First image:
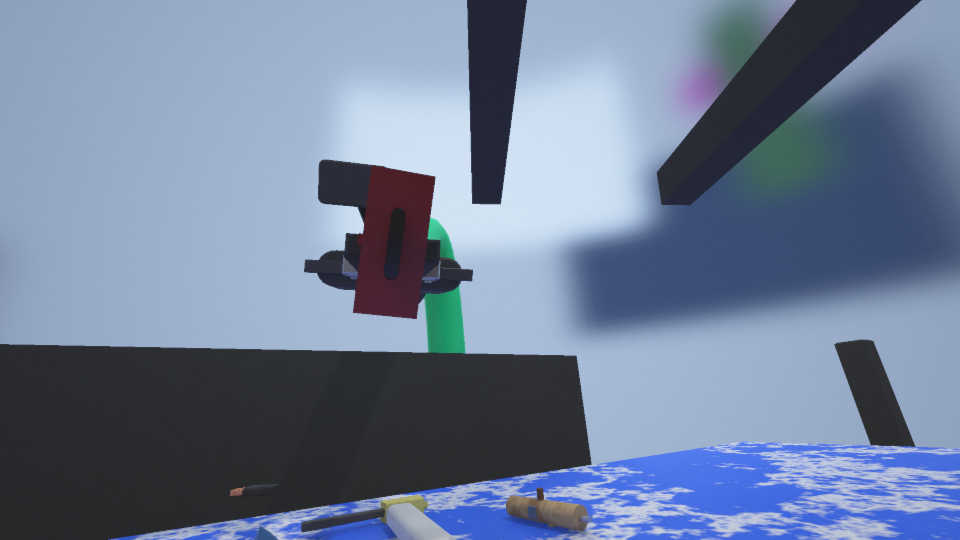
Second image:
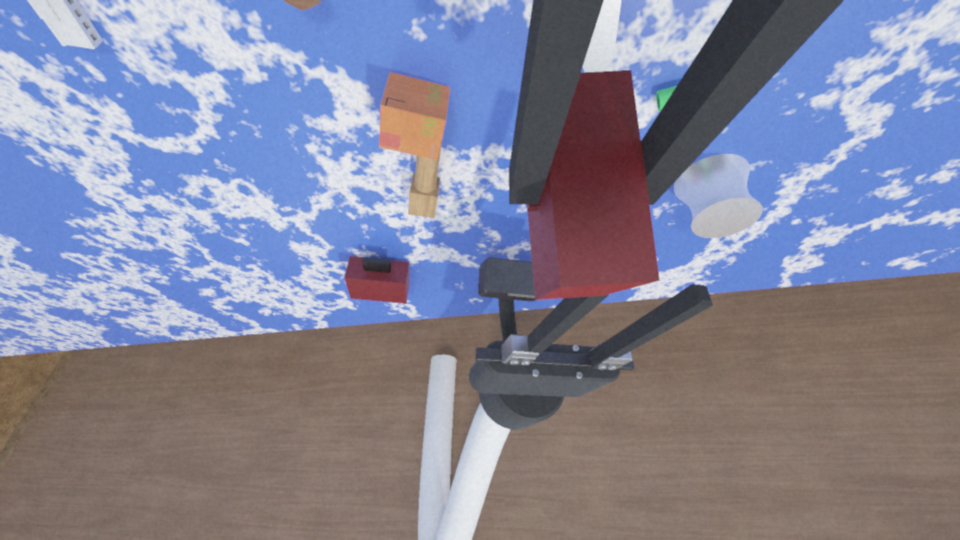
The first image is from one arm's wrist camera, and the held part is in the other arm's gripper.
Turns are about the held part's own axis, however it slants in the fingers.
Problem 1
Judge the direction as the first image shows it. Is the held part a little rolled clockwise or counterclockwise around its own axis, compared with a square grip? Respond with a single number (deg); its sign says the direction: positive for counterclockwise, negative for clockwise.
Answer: -4
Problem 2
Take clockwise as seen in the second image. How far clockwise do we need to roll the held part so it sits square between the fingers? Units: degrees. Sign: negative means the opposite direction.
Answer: 4
